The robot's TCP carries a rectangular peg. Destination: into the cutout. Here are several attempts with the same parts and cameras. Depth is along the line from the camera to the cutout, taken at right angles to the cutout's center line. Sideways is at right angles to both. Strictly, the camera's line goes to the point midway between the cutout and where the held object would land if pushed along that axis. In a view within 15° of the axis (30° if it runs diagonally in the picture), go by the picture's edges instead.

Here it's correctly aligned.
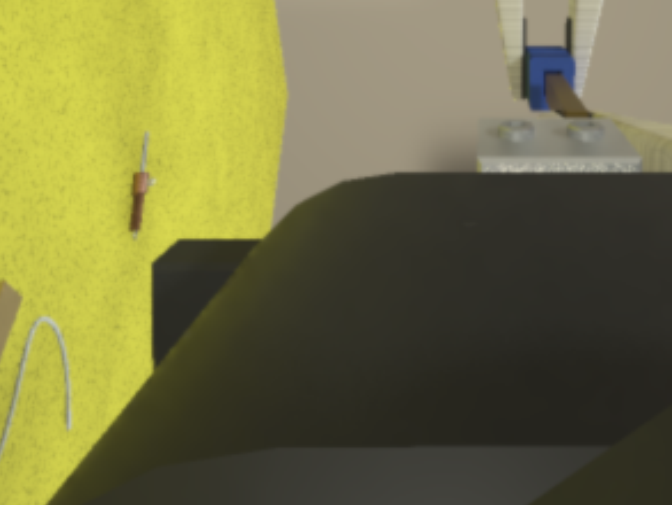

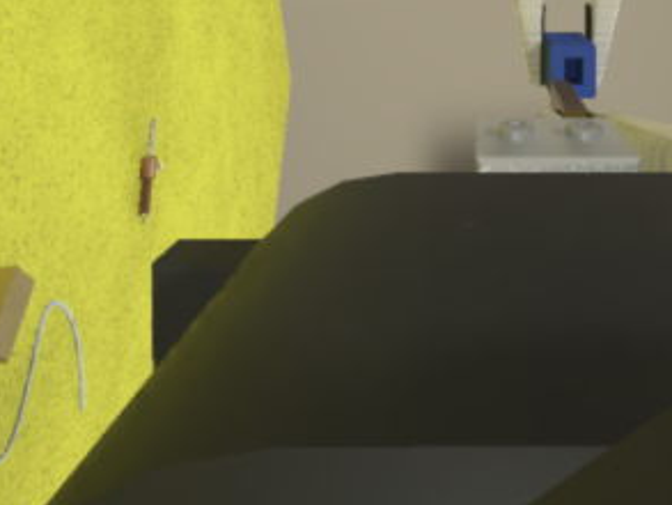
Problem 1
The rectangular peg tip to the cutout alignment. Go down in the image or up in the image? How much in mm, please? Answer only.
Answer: up, 5.8 mm

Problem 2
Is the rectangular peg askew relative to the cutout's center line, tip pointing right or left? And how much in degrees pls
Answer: right, 2°

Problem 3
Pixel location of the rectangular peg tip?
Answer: (558, 92)

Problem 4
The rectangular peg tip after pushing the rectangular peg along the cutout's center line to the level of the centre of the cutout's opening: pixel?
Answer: (557, 90)

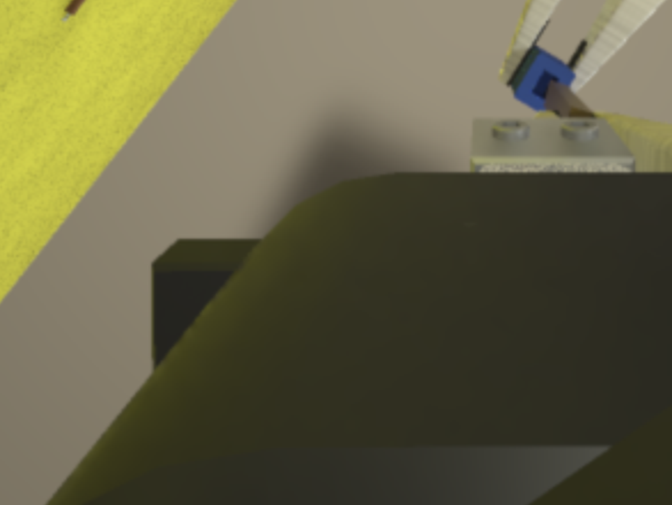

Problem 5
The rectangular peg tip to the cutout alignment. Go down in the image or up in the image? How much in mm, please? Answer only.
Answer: up, 0.8 mm

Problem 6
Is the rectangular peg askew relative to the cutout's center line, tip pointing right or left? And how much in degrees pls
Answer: right, 1°

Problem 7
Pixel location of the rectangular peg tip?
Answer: (555, 95)

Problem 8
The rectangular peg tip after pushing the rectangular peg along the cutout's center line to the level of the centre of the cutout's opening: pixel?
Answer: (550, 88)

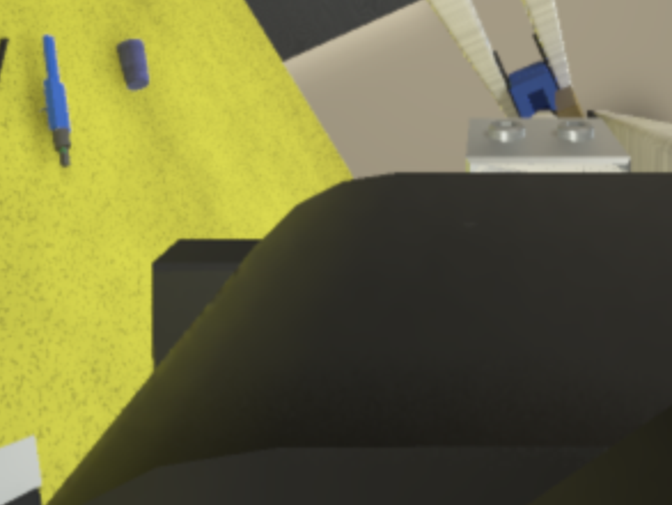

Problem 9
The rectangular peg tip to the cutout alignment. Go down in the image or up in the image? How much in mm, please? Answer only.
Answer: down, 3.9 mm

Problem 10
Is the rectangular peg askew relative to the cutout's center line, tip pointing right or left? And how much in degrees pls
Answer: right, 6°

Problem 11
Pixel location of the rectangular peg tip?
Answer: (568, 100)

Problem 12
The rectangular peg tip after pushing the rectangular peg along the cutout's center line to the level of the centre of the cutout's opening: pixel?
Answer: (563, 91)

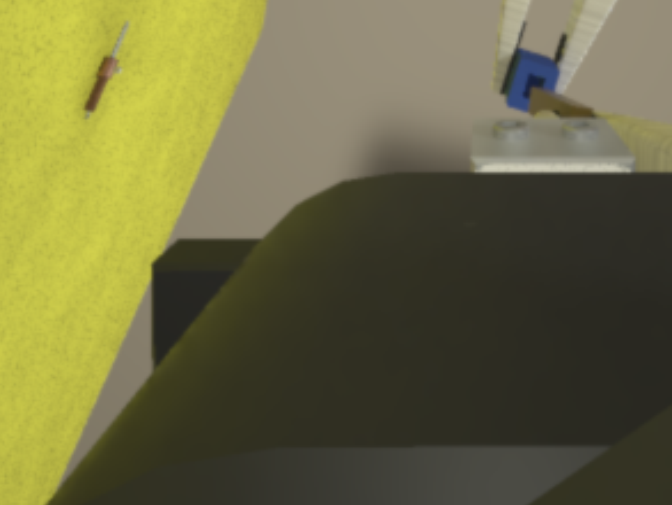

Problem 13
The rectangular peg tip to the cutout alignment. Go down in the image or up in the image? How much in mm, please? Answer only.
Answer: up, 0.1 mm

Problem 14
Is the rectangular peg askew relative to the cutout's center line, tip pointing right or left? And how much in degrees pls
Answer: left, 7°

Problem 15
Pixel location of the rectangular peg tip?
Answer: (537, 100)

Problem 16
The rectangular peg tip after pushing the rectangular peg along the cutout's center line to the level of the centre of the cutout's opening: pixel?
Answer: (533, 88)

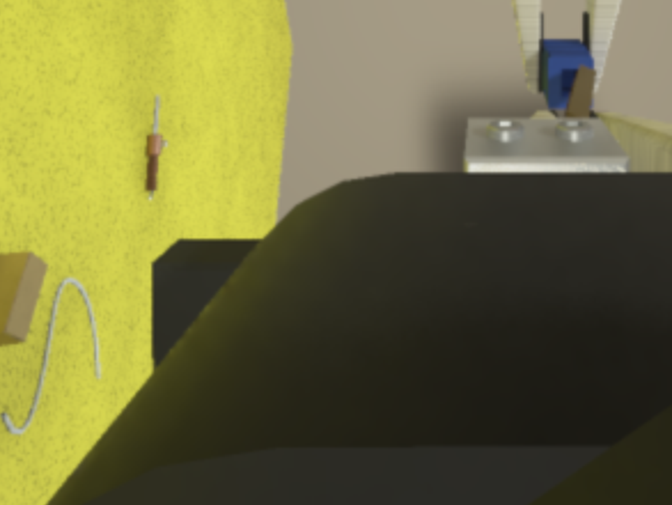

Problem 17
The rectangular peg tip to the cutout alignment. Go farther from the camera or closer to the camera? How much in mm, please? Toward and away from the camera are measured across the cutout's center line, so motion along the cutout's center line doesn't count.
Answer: farther, 0.8 mm

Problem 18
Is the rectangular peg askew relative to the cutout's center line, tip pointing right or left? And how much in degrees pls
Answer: right, 11°

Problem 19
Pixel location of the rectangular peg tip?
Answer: (583, 79)

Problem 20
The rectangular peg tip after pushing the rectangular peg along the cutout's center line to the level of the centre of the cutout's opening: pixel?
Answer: (581, 74)

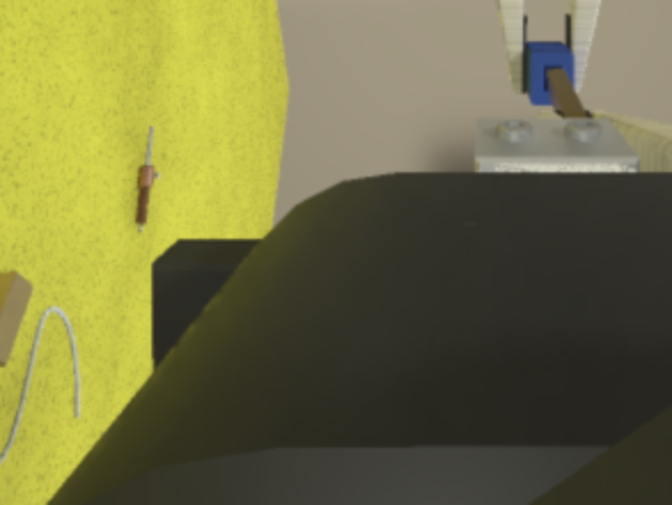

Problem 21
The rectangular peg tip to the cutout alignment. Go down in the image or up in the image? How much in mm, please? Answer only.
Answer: down, 1.3 mm

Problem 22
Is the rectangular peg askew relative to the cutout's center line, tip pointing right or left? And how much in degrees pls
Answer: right, 1°

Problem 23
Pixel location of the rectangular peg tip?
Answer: (556, 81)

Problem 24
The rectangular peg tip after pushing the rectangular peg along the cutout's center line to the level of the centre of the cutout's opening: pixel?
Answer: (552, 74)

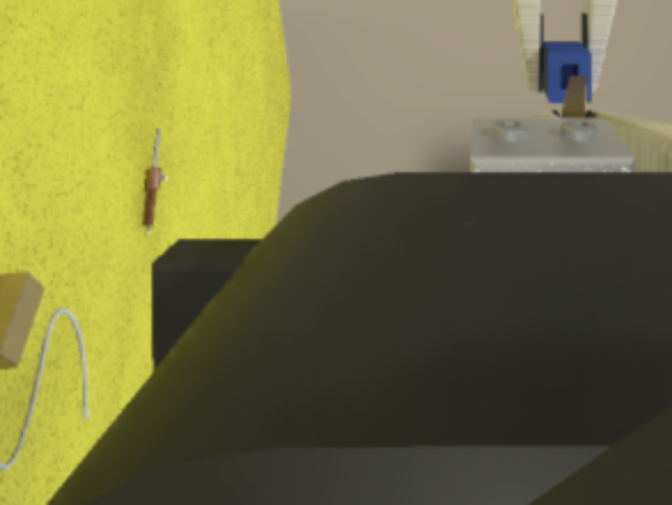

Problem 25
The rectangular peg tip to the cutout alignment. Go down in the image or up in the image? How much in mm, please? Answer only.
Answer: up, 1.2 mm

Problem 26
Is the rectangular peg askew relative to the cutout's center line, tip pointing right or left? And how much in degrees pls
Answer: right, 10°

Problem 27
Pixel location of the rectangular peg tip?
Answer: (578, 88)

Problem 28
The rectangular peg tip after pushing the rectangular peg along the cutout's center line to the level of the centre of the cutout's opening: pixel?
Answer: (572, 81)
